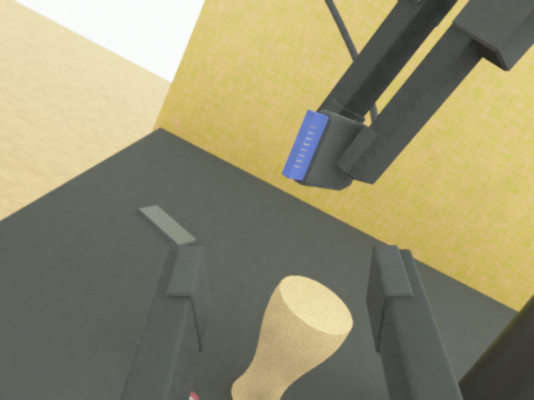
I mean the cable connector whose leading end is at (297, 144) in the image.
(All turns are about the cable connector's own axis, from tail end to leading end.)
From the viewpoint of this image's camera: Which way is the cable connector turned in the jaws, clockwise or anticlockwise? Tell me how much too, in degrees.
15 degrees anticlockwise
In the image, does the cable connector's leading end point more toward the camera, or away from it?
toward
